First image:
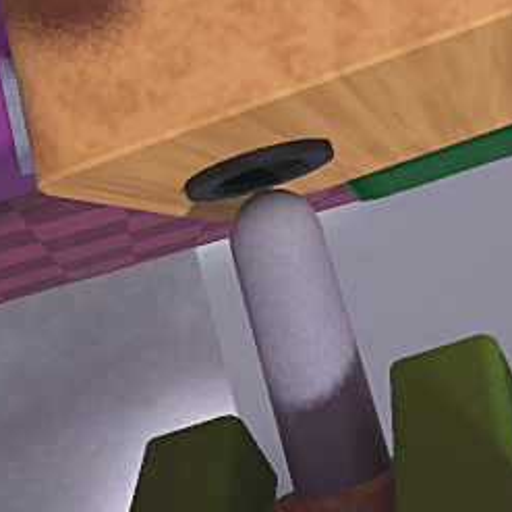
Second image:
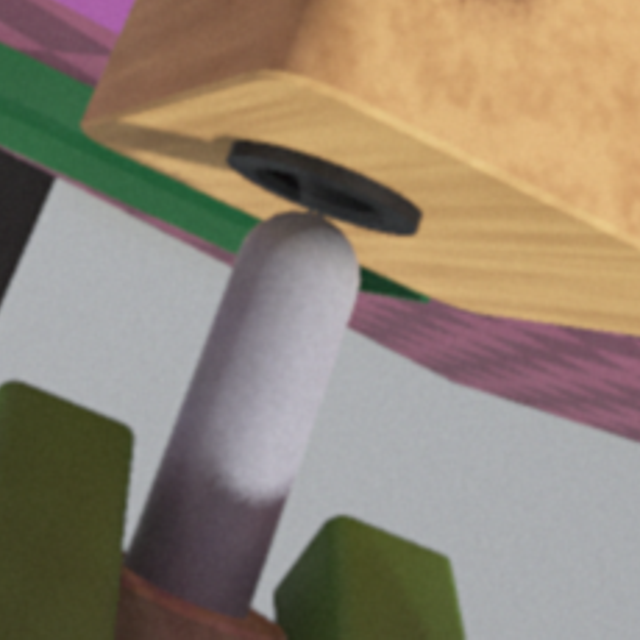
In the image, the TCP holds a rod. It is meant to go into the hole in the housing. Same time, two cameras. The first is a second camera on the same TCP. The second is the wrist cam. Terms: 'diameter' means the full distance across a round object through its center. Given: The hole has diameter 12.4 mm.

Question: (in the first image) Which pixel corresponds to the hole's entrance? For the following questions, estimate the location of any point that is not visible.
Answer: (261, 177)
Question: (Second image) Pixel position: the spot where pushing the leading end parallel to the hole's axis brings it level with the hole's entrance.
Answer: (324, 196)
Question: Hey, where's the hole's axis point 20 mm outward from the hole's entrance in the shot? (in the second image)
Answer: (249, 394)
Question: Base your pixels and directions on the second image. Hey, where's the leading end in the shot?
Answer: (317, 216)
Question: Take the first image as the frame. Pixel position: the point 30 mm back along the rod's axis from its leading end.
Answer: (331, 433)
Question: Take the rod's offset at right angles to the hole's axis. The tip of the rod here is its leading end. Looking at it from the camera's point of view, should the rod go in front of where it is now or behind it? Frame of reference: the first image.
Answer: behind
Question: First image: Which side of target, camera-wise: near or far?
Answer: Near.
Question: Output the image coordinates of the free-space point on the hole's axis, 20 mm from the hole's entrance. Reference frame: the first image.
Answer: (305, 330)
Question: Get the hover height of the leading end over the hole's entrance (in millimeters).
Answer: 2.1 mm
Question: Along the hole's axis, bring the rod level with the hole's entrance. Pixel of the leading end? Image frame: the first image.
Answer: (258, 176)
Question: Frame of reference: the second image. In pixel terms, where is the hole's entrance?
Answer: (319, 196)
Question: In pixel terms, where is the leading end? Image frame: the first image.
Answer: (263, 191)
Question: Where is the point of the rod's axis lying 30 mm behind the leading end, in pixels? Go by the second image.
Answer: (206, 527)
